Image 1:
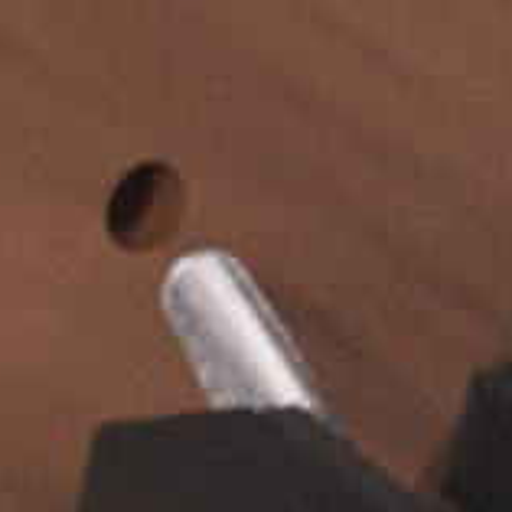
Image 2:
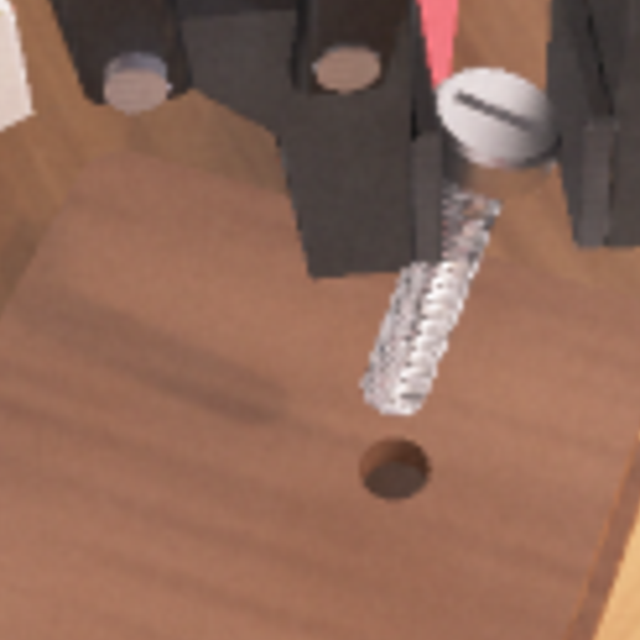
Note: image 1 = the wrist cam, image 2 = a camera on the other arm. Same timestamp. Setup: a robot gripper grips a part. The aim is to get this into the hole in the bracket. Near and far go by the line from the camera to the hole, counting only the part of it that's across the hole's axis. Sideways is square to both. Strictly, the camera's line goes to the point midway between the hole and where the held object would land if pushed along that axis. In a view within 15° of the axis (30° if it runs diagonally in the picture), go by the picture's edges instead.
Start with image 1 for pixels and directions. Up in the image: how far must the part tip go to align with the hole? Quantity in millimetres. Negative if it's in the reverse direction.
+2.4
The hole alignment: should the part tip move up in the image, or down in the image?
Up
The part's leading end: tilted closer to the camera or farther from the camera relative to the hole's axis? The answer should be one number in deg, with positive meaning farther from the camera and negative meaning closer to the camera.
+10.5
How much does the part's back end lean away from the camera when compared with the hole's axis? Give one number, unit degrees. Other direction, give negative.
-10.5
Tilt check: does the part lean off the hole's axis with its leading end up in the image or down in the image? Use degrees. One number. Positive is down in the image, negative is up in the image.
-11.8
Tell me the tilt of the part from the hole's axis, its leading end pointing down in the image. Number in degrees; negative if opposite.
-11.8
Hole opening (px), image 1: [146, 207]
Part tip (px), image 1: [203, 289]
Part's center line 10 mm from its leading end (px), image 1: [246, 363]
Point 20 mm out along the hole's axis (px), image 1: [305, 313]
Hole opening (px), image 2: [394, 468]
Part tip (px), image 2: [392, 392]
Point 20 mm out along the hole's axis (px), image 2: [393, 349]
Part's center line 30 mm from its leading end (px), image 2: [478, 168]
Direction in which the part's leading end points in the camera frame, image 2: [-0.21, 0.68, 0.70]
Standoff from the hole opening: 8.9 mm
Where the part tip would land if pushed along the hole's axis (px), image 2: [393, 444]
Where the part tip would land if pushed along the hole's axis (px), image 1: [139, 243]
